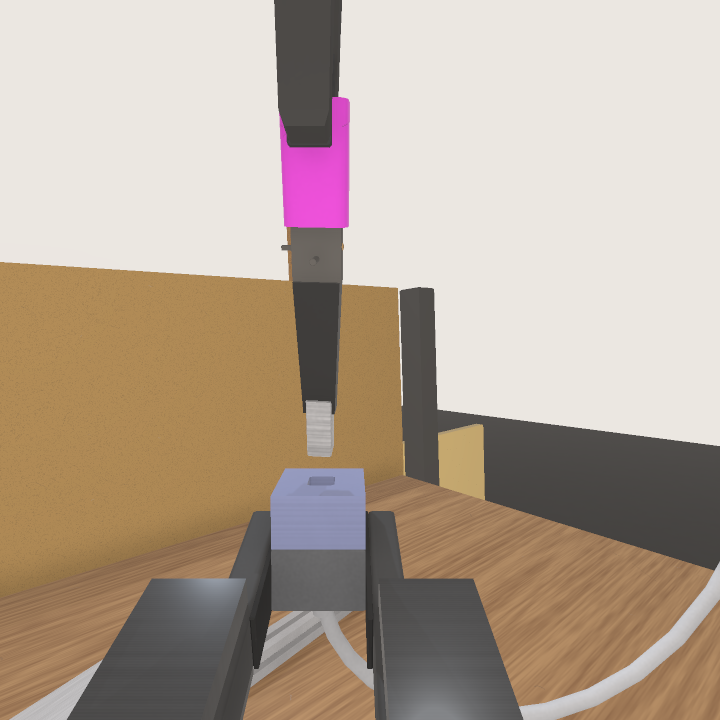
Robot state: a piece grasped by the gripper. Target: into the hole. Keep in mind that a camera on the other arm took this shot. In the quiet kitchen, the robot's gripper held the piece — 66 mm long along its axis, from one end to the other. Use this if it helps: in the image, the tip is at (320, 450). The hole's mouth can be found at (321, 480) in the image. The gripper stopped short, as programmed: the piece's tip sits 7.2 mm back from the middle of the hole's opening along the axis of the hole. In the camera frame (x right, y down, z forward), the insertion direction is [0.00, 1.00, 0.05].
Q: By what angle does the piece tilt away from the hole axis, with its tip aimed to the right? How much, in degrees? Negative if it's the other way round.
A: 0.7
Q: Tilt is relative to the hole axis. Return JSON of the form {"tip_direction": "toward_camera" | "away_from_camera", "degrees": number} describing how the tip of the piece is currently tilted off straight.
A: {"tip_direction": "away_from_camera", "degrees": 18.1}
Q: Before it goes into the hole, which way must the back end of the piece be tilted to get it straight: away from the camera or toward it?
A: The back end must be tilted 18.1° away from the camera.
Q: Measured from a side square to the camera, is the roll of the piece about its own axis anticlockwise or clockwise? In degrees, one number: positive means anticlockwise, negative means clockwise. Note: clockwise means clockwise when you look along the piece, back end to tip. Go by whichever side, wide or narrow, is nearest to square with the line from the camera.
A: -9.4
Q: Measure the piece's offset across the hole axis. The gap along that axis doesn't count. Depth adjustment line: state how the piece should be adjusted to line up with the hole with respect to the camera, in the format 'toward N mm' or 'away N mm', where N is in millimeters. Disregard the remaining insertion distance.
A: away 1 mm
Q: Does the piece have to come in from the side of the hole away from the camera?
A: No
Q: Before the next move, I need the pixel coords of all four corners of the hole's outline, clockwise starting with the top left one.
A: (309, 476), (335, 476), (334, 485), (306, 485)
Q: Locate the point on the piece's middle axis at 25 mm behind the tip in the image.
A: (319, 340)
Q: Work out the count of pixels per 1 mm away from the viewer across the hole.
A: 1.5
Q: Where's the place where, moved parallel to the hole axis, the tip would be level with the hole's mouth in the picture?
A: (321, 482)
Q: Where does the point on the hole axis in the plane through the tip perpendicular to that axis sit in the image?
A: (321, 448)
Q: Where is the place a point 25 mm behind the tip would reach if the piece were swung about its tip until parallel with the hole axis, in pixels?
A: (320, 335)
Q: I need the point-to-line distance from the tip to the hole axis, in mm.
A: 1
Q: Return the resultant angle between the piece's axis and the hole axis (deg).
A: 18.1
